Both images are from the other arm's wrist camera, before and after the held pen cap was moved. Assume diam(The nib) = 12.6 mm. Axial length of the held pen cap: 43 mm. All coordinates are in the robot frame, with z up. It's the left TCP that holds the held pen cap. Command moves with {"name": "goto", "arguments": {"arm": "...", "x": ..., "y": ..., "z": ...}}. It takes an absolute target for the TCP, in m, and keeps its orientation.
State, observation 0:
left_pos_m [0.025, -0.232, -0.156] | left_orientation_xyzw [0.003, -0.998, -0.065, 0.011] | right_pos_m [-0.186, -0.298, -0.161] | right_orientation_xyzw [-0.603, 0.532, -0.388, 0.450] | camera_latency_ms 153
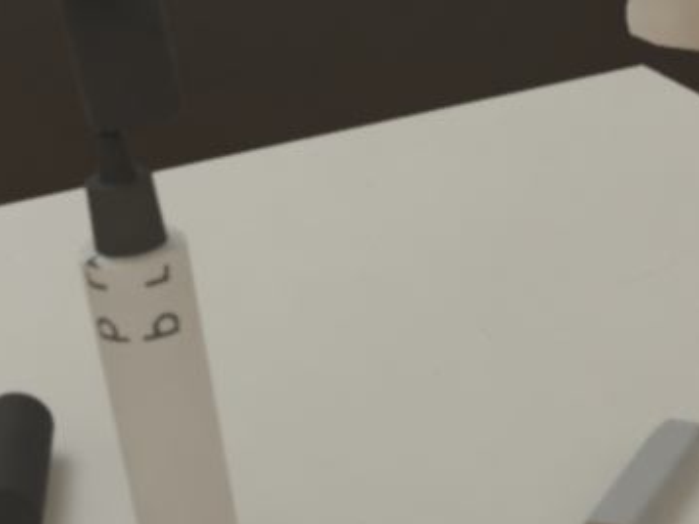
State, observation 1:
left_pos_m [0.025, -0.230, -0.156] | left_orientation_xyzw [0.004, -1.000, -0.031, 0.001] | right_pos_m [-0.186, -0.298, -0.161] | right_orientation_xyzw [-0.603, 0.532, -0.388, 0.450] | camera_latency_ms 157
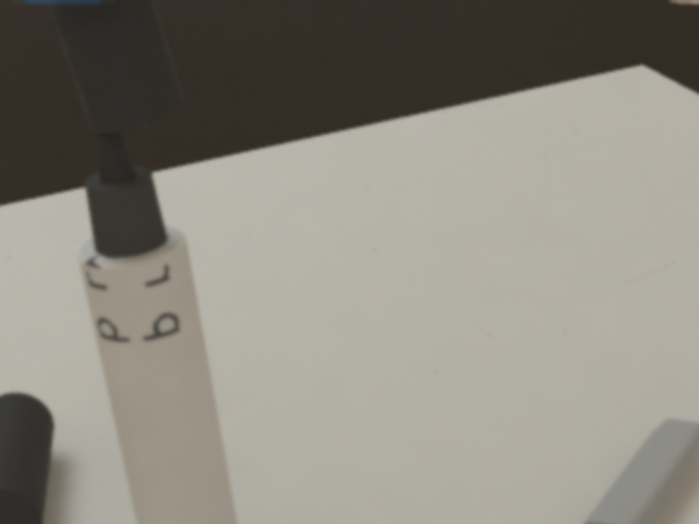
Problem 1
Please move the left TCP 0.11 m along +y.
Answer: {"name": "goto", "arguments": {"arm": "left", "x": 0.025, "y": -0.120, "z": -0.156}}

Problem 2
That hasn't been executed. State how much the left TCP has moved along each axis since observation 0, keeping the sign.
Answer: [0.000, 0.002, 0.000]
